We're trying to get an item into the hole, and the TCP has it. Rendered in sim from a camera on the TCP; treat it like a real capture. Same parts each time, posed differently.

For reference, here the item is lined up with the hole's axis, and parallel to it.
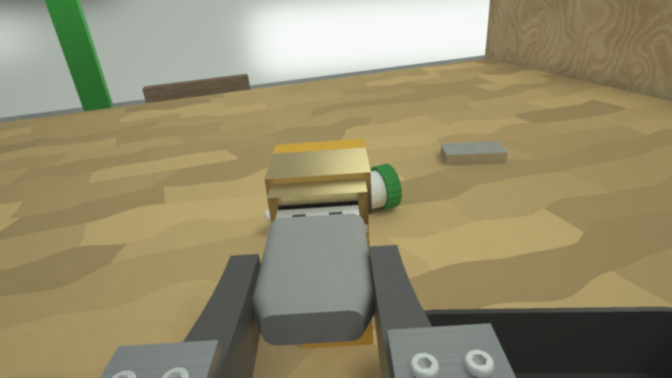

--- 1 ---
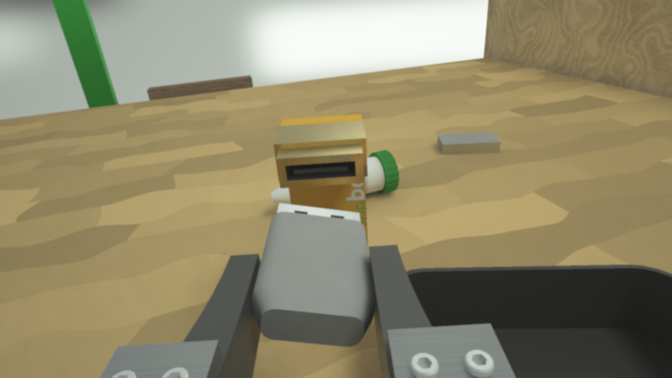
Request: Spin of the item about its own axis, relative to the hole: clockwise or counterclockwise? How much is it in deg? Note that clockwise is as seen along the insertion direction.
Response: 12° clockwise
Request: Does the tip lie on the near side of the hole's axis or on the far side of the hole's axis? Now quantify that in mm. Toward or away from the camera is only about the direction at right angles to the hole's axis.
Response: 3.6 mm to the far side
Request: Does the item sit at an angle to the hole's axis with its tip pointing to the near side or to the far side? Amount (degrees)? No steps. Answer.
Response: 0°

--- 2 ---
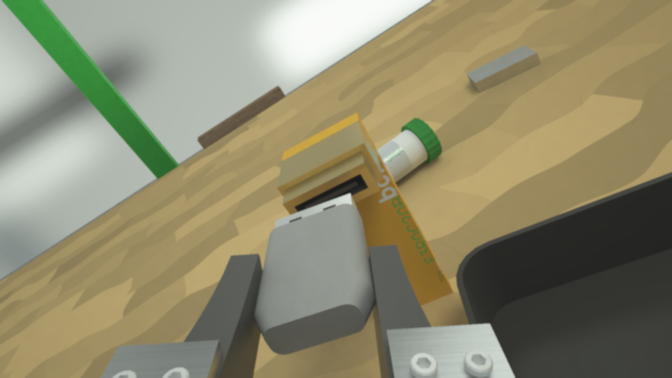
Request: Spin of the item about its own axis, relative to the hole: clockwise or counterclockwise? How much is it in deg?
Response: 7° clockwise
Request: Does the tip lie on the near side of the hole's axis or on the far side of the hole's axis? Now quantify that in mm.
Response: 1.1 mm to the near side
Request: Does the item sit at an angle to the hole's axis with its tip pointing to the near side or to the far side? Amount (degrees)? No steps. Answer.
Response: 1° to the far side
